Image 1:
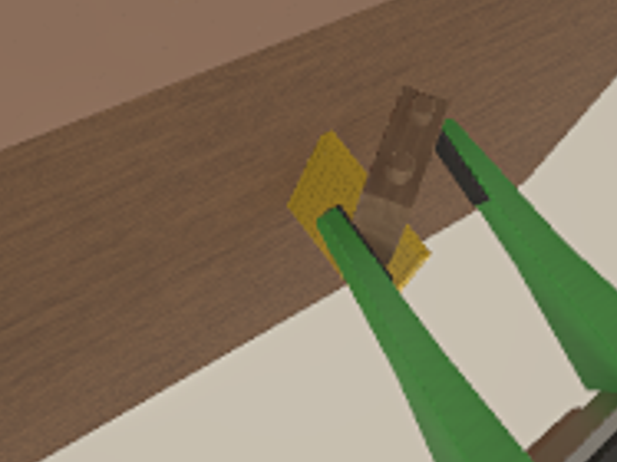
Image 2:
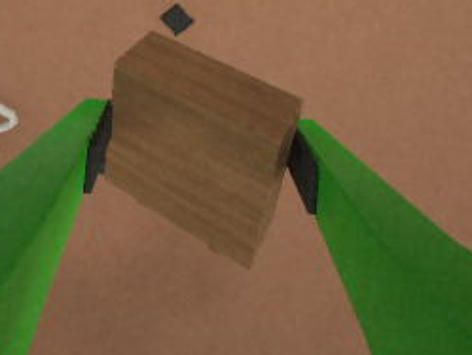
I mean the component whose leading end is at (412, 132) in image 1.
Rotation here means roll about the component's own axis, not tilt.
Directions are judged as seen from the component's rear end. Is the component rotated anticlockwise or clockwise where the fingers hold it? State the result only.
Clockwise
